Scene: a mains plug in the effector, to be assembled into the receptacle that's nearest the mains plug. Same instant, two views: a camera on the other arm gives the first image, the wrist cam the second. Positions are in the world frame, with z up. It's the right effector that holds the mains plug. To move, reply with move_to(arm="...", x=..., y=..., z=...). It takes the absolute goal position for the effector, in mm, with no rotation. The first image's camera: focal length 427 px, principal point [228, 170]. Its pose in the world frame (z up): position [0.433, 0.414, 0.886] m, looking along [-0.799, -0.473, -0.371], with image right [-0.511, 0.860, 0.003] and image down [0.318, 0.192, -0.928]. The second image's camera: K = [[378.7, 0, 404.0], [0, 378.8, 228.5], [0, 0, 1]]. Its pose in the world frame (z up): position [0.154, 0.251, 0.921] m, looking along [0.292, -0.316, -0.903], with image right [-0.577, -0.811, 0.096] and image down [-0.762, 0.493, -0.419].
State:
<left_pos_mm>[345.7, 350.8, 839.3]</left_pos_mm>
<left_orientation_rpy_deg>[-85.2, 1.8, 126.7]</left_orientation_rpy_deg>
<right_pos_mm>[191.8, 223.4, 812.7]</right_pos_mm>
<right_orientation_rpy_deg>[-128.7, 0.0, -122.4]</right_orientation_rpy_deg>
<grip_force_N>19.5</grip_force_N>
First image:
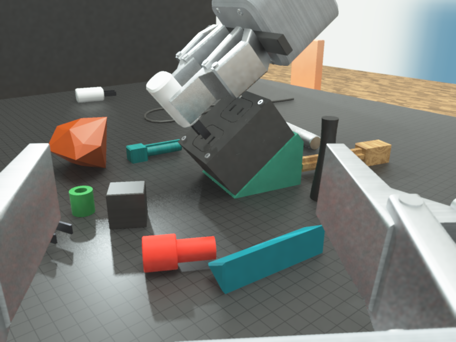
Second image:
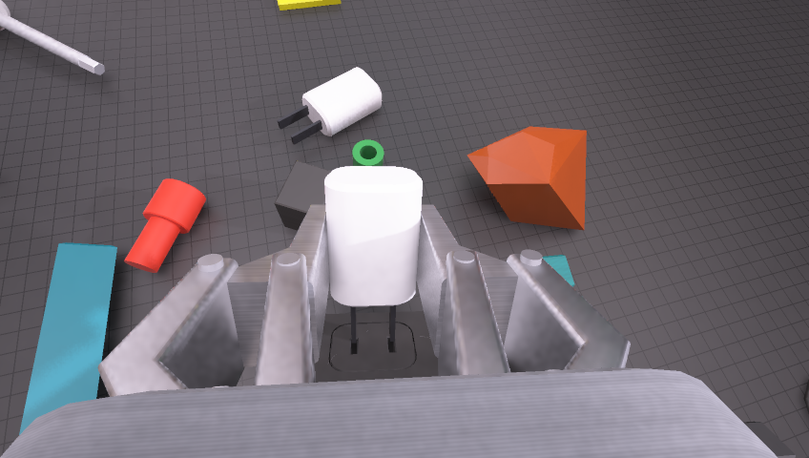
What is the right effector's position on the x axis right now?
191.8 mm

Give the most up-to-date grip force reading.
19.5 N

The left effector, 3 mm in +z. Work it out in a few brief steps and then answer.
Now at [345.7, 350.8, 839.3]
Move by [0.0, 0.0, 3.0]
x: 345.7 + 0.0 = 345.7
y: 350.8 + 0.0 = 350.8
z: 839.3 + 3.0 = 842.3
So: move_to(arm="left", x=345.7, y=350.8, z=842.3)
